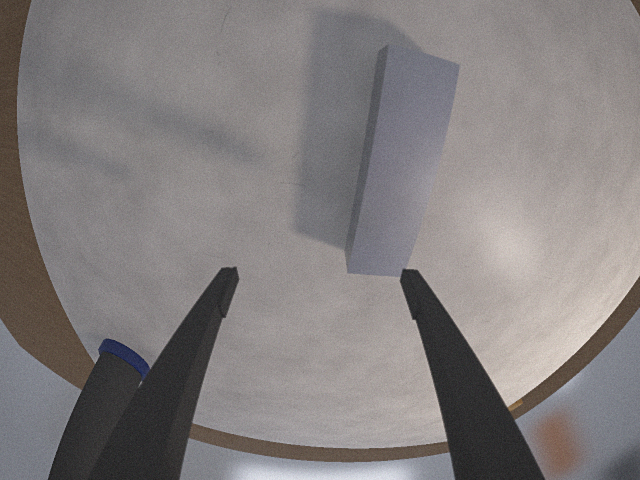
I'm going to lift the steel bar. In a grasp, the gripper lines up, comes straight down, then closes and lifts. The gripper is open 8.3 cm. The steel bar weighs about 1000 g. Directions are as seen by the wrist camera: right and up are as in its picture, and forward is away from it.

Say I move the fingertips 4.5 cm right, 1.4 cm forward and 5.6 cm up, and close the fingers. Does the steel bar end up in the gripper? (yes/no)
yes

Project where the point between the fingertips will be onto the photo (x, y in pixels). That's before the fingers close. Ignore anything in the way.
(398, 173)

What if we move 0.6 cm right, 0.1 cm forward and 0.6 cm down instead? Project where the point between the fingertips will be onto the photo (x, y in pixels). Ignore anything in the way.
(332, 286)

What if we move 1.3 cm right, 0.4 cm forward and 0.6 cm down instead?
(344, 285)

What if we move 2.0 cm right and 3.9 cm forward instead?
(350, 266)
